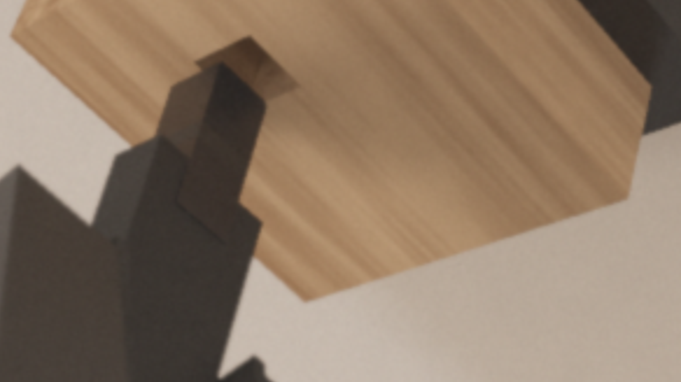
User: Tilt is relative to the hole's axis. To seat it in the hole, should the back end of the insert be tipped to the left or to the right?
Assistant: left

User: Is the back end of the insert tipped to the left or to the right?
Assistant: right

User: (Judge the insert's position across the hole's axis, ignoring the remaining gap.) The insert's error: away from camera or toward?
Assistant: Away from the camera.

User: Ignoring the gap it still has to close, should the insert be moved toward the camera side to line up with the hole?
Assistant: Yes

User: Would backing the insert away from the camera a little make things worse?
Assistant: Yes

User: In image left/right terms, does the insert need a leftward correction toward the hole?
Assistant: No

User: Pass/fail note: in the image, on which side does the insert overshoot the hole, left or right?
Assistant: Left

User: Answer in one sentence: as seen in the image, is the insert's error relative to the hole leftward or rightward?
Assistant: Its error is leftward.
